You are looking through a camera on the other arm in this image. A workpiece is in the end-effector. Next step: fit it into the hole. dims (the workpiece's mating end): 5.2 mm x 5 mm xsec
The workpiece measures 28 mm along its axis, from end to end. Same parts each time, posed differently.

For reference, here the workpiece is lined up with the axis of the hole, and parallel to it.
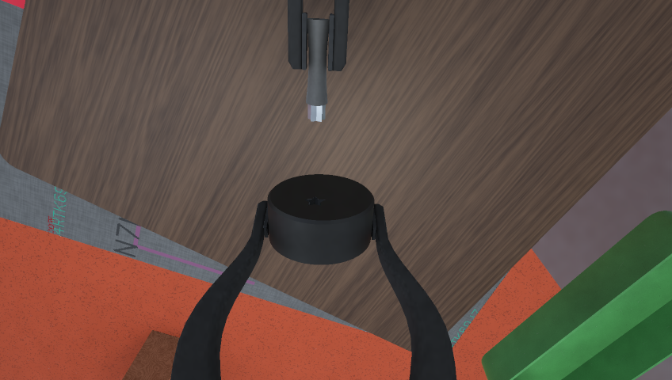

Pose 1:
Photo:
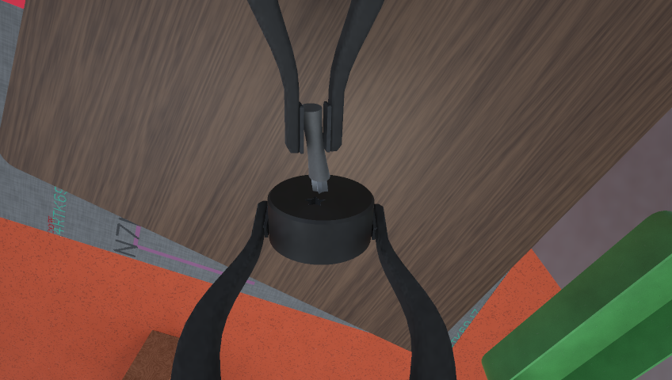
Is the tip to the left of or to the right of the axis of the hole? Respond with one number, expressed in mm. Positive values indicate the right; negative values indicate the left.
2
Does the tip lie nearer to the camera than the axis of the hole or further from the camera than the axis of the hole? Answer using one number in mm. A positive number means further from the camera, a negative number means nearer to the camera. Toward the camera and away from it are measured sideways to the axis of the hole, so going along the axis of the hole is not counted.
0
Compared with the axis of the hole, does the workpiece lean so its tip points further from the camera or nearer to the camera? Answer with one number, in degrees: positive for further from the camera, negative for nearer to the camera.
2
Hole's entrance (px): (314, 201)
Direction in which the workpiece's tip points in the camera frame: [0.09, 0.88, 0.47]

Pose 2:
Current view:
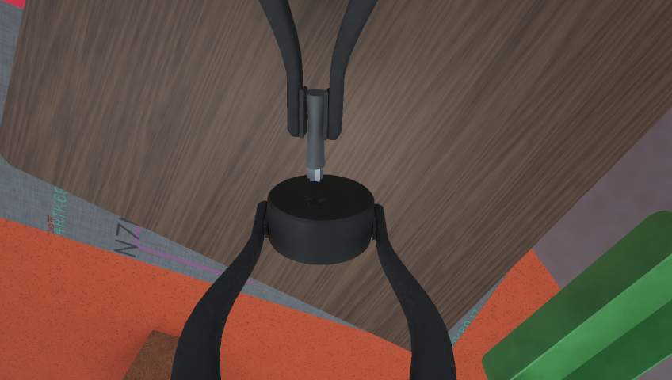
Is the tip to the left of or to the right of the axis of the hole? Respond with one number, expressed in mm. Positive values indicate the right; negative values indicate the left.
0
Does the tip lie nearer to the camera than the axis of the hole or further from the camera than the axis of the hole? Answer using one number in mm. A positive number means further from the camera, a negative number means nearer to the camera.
0
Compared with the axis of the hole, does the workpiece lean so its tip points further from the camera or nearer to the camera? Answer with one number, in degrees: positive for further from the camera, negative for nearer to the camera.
0
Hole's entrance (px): (314, 201)
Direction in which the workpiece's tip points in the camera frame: [-0.05, 0.90, 0.44]

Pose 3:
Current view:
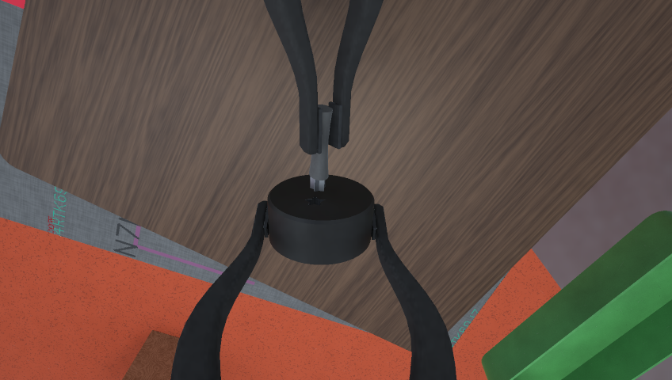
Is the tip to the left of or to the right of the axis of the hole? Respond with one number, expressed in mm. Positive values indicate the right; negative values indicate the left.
1
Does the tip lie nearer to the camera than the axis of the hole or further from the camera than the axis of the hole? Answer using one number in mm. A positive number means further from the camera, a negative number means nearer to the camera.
4
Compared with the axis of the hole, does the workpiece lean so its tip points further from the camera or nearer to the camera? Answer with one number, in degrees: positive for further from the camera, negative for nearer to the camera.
0
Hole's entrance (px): (314, 201)
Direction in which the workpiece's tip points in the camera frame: [-0.07, 0.90, 0.43]

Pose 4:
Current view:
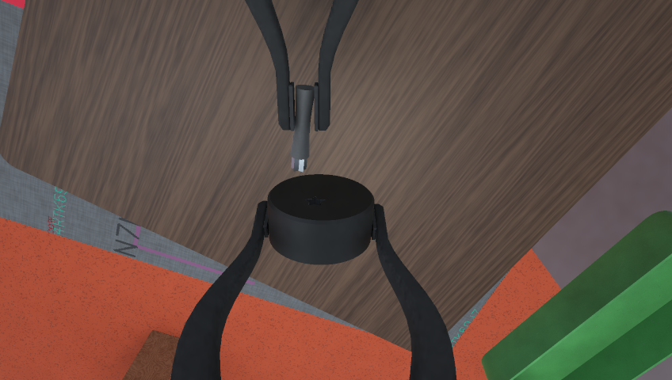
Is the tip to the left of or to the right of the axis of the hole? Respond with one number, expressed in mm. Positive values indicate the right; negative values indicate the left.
-6
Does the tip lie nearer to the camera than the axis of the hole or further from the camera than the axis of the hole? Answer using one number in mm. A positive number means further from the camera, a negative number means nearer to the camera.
9
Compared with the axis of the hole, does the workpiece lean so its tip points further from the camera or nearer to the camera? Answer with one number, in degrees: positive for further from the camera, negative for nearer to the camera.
-2
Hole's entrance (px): (314, 201)
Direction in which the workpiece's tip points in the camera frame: [-0.13, 0.91, 0.40]

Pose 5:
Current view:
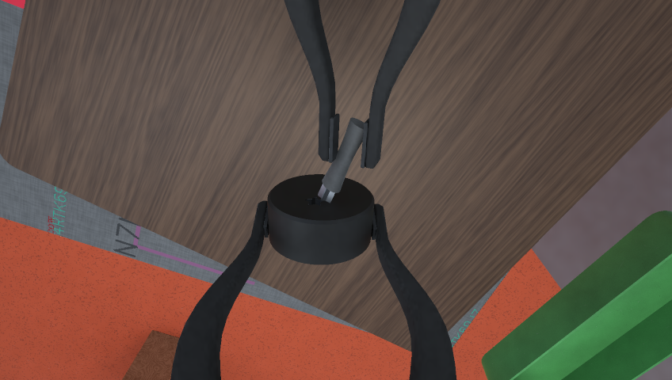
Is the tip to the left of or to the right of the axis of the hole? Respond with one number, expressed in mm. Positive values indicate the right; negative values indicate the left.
3
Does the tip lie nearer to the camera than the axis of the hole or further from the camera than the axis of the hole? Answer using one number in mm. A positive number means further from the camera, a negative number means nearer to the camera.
0
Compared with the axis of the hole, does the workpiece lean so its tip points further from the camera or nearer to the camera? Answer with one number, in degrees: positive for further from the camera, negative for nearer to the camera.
-1
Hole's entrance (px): (314, 201)
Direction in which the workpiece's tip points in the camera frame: [-0.40, 0.83, 0.38]

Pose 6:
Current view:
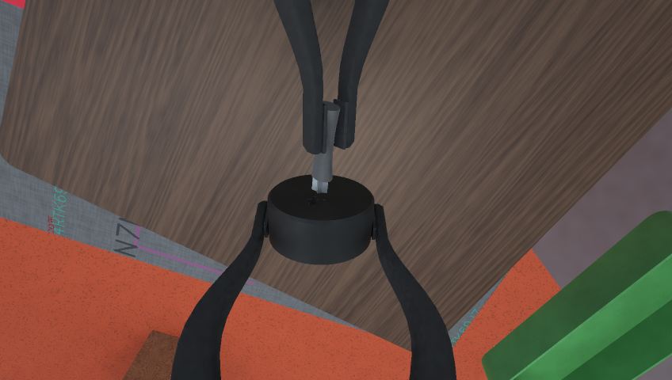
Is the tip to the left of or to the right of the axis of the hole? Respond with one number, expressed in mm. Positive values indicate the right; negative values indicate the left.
2
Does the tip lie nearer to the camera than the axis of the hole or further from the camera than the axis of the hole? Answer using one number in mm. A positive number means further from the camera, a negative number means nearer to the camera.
-2
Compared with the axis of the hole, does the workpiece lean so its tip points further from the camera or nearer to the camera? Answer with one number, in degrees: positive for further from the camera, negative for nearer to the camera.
2
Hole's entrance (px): (314, 201)
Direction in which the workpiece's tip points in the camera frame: [-0.11, 0.88, 0.46]

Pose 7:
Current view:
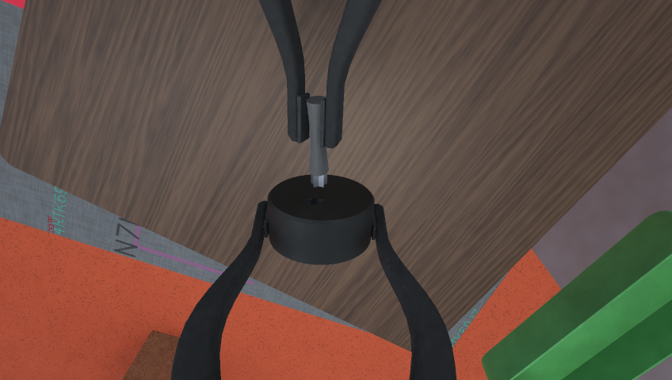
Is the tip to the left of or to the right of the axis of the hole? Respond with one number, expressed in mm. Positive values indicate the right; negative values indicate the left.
1
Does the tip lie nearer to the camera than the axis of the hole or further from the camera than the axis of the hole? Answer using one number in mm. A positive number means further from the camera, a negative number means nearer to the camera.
0
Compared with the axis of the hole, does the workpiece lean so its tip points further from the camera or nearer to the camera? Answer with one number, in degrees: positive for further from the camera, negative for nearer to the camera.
1
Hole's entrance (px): (314, 201)
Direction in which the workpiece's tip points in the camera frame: [-0.01, 0.89, 0.46]
